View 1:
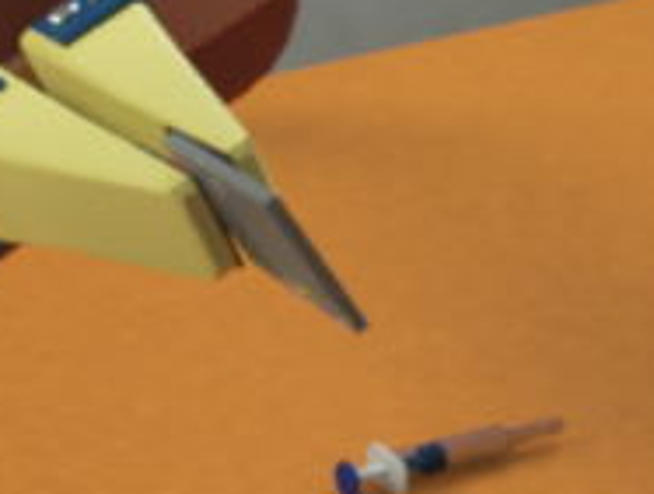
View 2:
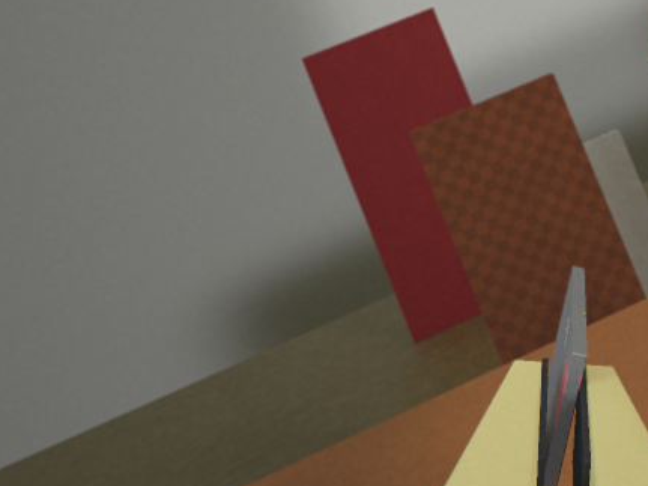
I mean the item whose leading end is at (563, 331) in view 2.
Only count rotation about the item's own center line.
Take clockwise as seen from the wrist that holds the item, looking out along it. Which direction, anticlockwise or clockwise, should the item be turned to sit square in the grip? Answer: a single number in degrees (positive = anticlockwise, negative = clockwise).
9
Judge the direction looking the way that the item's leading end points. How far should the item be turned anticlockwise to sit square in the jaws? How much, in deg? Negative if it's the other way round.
9
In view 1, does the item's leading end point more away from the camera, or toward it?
Toward
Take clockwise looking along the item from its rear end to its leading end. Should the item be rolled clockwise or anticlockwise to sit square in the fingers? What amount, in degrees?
9 degrees anticlockwise
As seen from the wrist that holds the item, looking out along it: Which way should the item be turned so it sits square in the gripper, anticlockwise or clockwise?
Anticlockwise
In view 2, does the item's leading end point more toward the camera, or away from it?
Away
